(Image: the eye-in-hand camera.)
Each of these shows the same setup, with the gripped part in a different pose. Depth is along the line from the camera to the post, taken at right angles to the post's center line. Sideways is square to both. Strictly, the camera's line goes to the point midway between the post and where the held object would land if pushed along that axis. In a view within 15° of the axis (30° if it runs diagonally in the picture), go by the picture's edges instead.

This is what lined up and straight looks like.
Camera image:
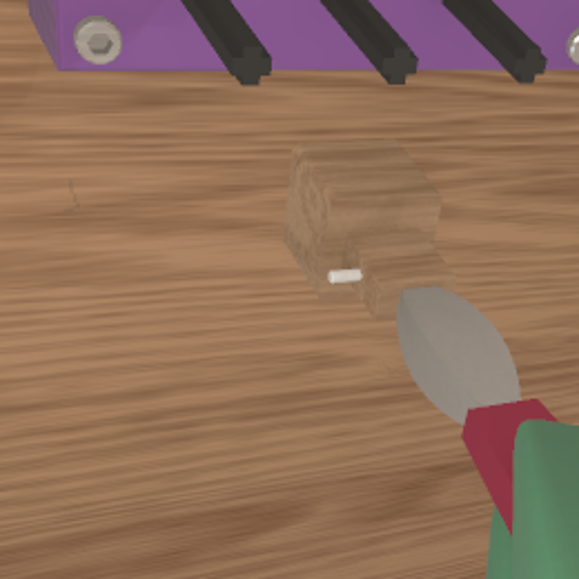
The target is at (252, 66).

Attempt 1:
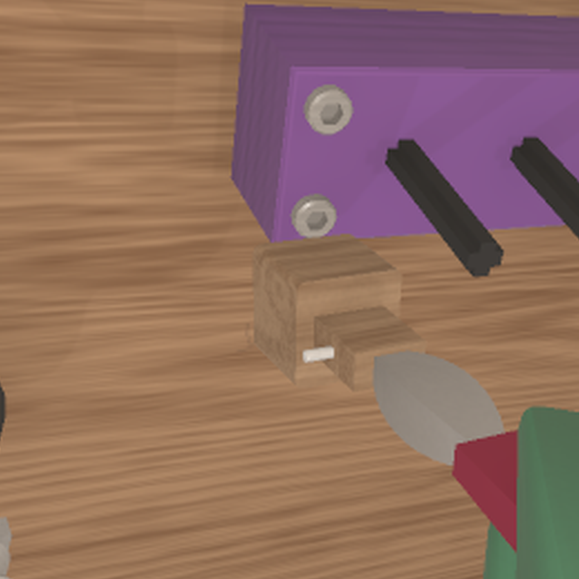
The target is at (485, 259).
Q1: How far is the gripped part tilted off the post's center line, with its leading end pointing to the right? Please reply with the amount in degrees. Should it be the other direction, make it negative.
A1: -11

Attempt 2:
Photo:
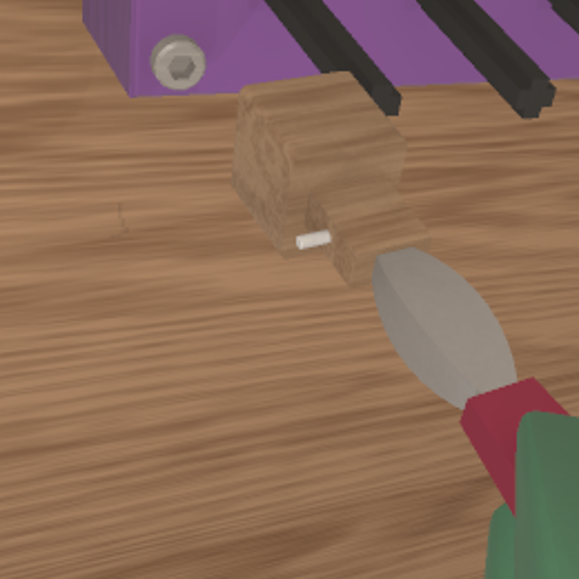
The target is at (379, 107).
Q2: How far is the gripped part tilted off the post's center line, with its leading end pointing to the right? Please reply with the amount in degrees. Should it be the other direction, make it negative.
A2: -1

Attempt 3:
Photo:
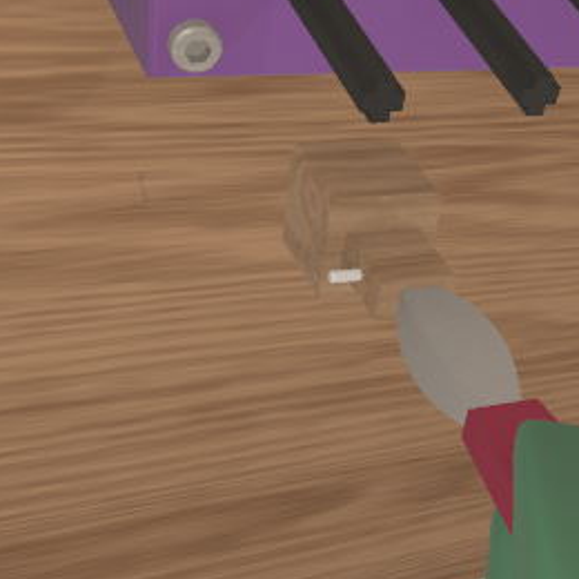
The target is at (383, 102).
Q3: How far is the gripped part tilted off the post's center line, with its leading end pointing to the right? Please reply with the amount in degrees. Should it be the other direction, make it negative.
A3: -3

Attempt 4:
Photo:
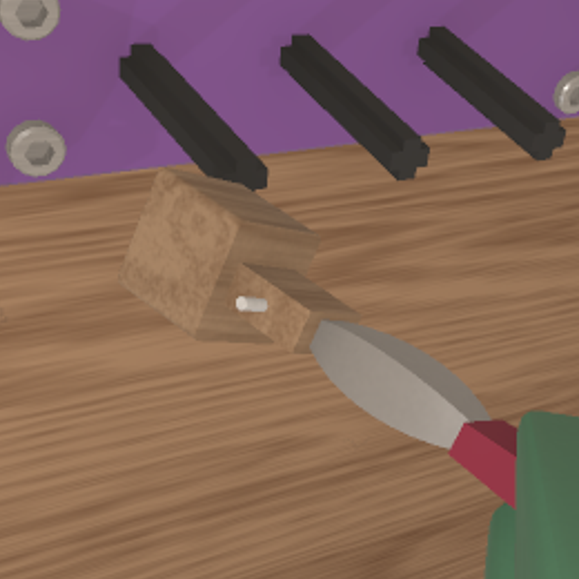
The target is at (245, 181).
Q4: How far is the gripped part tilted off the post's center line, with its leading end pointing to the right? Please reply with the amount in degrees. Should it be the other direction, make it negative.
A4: -13

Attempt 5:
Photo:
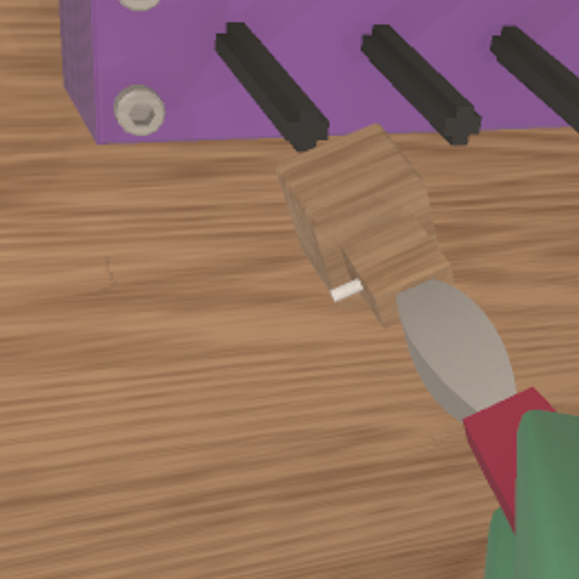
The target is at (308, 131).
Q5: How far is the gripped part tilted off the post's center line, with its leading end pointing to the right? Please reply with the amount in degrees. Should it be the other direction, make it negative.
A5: 2
